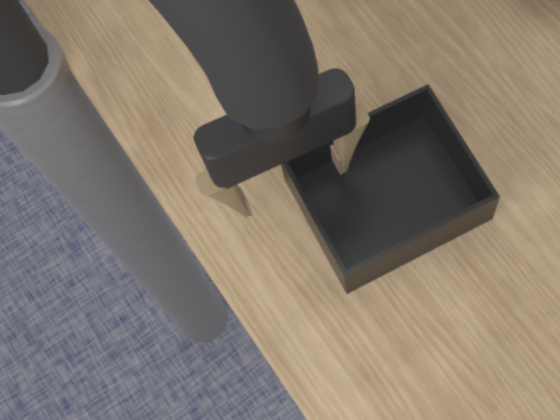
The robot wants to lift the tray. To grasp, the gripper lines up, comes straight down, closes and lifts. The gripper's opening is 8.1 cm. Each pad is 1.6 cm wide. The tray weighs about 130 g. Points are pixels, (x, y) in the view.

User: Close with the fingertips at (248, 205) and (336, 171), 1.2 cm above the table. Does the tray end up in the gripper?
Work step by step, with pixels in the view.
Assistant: Way in: clear.
The fingers overlap it by 3.9 cm from their tips.
Width at the pads: 0.5 cm
Once gripped, the pads press on it head-on.
Weight: about 130 g
Center of mass: (387, 191), 8.2 cm horizontally from the middle of where it's gripped
The pads can hold that.
Answer: Yes.
